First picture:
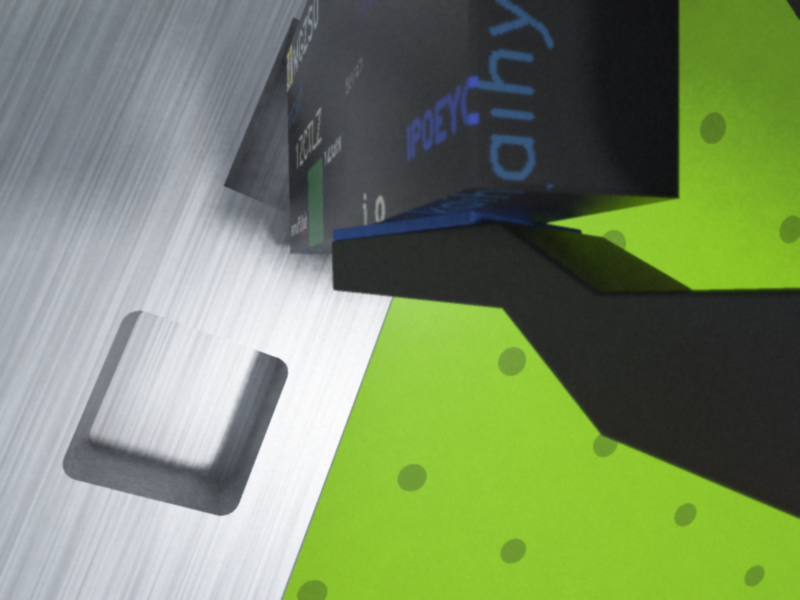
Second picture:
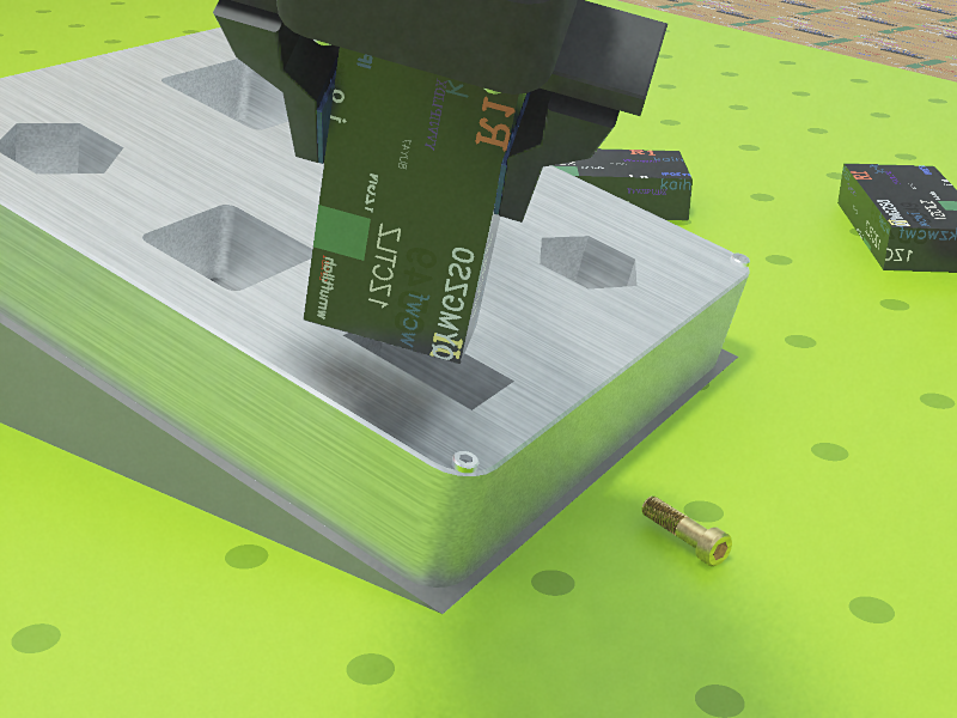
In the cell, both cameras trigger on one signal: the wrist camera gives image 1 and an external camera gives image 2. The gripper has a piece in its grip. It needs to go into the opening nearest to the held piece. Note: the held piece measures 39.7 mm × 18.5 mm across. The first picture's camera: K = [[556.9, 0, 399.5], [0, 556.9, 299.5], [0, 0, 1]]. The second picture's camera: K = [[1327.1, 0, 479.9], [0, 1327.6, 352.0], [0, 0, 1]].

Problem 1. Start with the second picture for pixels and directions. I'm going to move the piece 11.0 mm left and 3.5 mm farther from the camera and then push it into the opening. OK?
Not yet. That move goes the wrong way. Roll the piece 22 deg clockwise, as seen from its back end. Shift the piece 11.0 mm right and 3.5 mm farther from the camera. Then slide it straight in.
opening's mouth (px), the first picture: (301, 120)
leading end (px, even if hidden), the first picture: (333, 158)
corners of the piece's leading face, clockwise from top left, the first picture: (288, 58), (372, 68), (374, 252), (292, 251)
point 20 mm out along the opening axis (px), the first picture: (316, 87)
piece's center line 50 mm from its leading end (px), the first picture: (425, 69)
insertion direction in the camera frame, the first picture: [-0.31, 0.00, 0.95]
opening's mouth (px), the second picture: (428, 358)
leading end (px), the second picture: (391, 324)
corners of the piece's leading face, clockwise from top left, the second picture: (327, 286), (474, 327), (458, 363), (305, 320)
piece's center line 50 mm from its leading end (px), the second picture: (423, 141)
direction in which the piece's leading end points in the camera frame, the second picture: [-0.18, 0.81, 0.55]
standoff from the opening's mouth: 9.7 mm
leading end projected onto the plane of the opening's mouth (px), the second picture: (384, 356)
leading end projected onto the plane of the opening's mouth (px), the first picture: (324, 168)

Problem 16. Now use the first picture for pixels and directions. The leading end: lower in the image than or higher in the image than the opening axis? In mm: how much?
lower, 10.3 mm

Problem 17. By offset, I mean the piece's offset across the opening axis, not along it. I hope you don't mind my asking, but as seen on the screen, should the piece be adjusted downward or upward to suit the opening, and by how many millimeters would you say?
Upward, 10.3 mm
